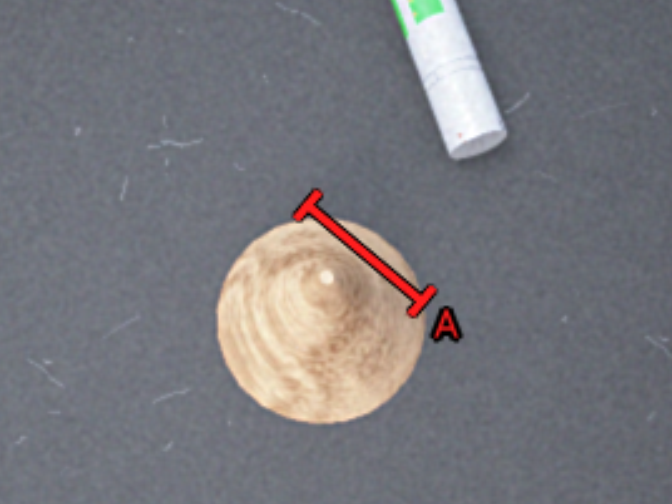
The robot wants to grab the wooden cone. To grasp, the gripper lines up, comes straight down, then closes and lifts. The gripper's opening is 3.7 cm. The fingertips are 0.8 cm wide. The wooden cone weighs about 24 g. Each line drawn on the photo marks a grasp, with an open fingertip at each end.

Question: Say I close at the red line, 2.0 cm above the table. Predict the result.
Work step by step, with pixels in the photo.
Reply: Open fingertips: (307, 205) and (421, 301)
Way in: clear.
The fingers overlap it by 0.7 cm from their tips.
They meet a corner or a slope.
That's too steep for friction to hold.
Answer: It slips out as the fingers close.
